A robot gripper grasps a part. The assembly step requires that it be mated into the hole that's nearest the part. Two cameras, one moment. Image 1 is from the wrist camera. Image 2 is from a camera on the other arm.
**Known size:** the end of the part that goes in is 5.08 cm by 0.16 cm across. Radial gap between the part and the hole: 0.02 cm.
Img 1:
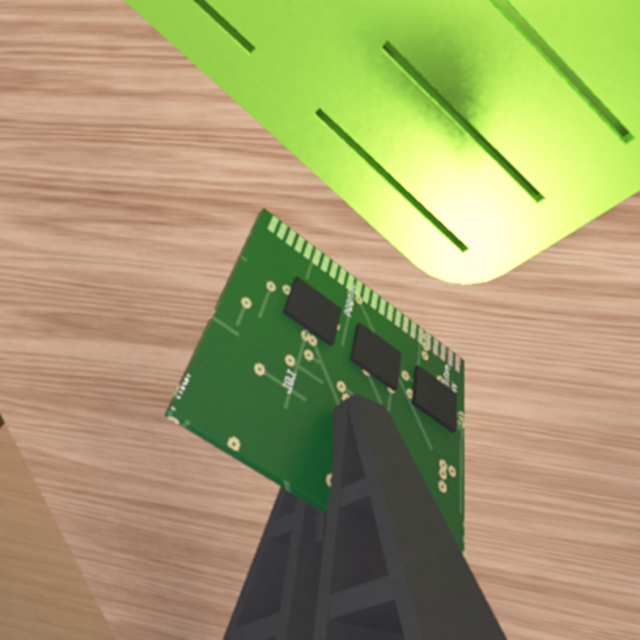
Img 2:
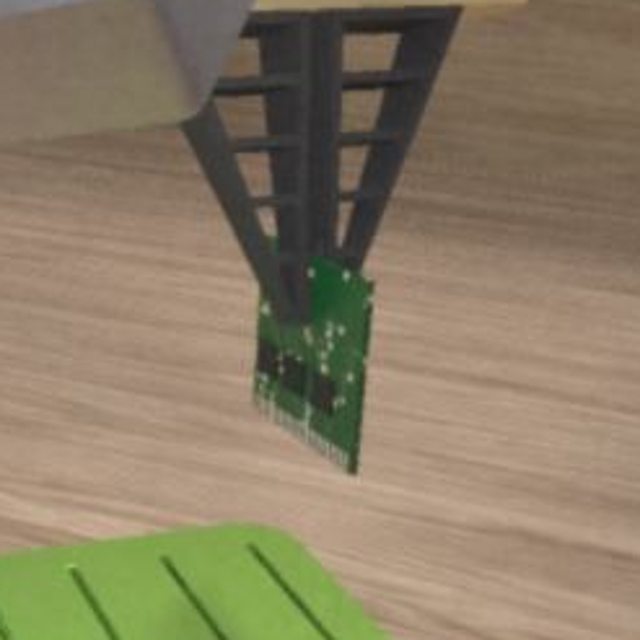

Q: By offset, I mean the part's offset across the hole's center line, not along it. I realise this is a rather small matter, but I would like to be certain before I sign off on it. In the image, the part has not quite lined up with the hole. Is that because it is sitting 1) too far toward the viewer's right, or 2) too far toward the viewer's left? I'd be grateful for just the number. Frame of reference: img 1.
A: 1

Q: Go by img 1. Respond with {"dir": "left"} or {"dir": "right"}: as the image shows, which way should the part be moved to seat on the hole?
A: {"dir": "left"}

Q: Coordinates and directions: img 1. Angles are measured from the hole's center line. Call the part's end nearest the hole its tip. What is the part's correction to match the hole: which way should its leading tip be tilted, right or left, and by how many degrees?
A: Right, 4 degrees

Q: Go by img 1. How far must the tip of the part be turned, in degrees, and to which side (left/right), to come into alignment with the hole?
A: 4 degrees, right

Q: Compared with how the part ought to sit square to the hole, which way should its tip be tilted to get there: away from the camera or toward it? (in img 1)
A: Away from the camera

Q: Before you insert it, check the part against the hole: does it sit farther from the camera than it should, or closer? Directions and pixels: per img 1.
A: Farther
